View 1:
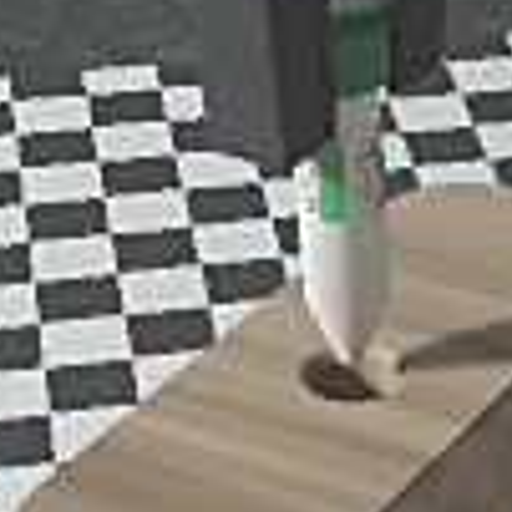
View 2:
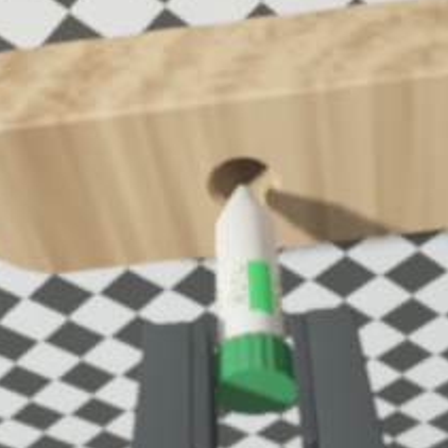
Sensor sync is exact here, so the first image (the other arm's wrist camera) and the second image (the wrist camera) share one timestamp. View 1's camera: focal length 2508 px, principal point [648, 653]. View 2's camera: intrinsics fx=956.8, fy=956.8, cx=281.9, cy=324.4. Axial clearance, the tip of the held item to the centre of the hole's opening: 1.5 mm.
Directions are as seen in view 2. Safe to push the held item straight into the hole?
Yes. It's lined up and straight, so guide it straight in.
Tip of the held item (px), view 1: [352, 360]
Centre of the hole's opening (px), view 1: [353, 372]
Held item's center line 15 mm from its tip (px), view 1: [343, 231]
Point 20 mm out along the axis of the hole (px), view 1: [343, 200]
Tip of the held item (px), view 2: [243, 190]
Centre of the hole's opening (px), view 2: [243, 184]
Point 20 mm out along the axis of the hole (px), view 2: [249, 282]
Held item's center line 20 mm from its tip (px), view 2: [249, 289]
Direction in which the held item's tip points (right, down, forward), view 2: [-0.06, -0.78, 0.62]
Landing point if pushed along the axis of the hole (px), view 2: [243, 184]
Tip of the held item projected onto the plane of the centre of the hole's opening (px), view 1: [352, 372]
